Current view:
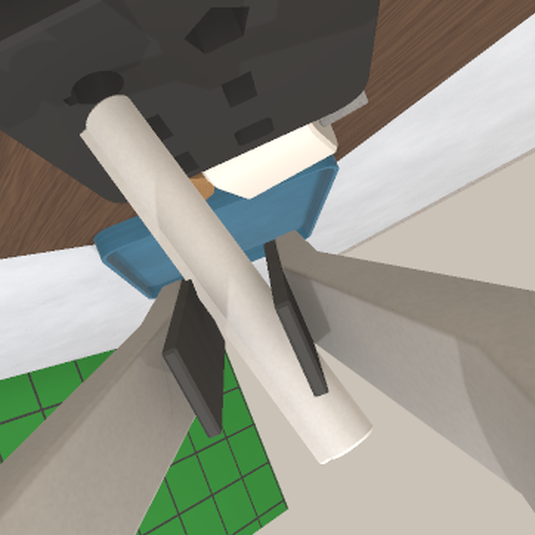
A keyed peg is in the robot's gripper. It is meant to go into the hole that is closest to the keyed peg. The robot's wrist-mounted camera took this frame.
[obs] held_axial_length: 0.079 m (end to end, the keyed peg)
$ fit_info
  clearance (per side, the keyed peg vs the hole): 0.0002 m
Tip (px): (107, 113)
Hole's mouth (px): (97, 88)

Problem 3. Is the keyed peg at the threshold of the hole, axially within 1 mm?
No
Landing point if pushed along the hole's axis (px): (97, 88)

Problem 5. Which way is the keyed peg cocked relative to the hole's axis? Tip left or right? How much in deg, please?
Left, 14.3 deg

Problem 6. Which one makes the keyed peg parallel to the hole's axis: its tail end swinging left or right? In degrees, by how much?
Left, 14.3 deg

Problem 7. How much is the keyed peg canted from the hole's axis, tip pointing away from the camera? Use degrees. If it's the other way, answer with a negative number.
2.4
